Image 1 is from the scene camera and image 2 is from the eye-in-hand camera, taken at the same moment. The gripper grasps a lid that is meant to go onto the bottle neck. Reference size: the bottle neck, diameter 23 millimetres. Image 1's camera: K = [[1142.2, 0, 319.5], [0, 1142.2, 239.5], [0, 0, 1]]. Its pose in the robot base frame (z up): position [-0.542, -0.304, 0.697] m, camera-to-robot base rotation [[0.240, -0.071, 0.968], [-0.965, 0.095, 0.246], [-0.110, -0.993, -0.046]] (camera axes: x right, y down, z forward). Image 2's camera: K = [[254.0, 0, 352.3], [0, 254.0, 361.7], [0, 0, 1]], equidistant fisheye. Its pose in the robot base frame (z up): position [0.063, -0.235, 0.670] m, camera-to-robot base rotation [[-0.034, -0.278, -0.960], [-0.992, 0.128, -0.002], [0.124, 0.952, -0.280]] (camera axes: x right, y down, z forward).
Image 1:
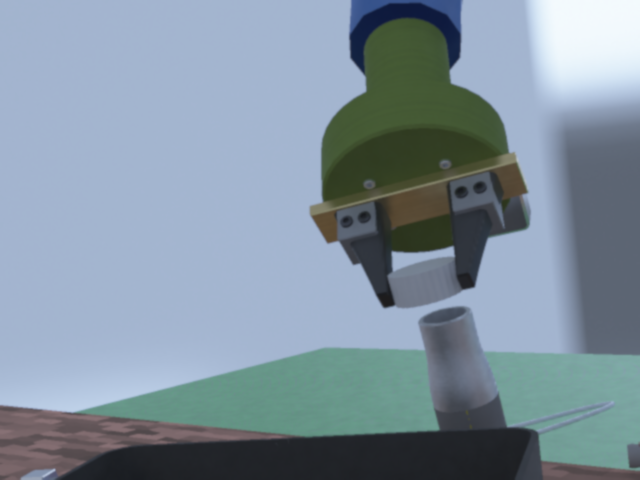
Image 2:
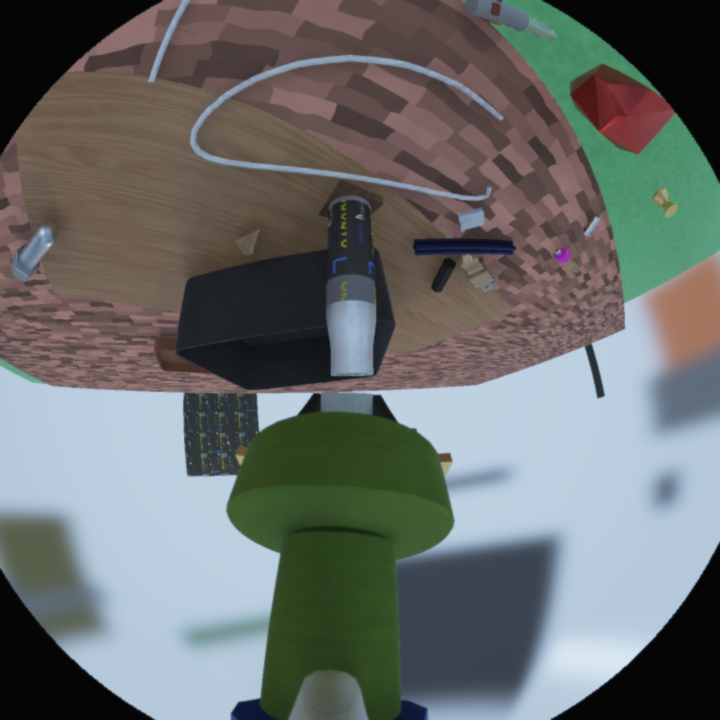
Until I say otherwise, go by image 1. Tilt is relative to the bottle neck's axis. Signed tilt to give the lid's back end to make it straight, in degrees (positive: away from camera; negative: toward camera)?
-4.5°
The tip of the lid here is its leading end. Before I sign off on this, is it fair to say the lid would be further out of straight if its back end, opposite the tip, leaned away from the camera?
Yes
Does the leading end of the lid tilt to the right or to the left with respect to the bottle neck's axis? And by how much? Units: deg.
1.2 deg right
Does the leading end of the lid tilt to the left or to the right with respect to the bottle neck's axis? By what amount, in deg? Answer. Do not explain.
1.2 deg right
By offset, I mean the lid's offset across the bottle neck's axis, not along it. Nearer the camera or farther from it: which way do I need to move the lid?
Farther from it.
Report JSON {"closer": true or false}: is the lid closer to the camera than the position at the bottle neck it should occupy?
{"closer": true}
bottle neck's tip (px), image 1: [444, 315]
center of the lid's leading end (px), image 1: [429, 297]
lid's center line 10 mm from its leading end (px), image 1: [423, 274]
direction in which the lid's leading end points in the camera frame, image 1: [0.27, 0.96, 0.11]
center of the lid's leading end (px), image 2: [346, 393]
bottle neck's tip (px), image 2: [352, 375]
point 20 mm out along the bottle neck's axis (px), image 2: [352, 412]
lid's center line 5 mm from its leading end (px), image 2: [346, 402]
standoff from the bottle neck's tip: 10 mm
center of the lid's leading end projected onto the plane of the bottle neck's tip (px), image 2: [346, 375]
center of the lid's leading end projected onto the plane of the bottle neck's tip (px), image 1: [435, 320]
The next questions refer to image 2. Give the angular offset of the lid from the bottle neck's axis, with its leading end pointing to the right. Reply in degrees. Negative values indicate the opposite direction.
2.1
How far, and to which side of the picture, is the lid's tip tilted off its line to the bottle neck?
2.1° to the right
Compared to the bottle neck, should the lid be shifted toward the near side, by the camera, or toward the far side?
Toward the near side, 5 mm.
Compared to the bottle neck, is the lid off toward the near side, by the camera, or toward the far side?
Toward the far side, 5 mm.
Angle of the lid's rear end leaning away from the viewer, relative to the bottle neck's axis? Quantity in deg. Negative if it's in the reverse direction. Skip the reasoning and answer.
-4.1
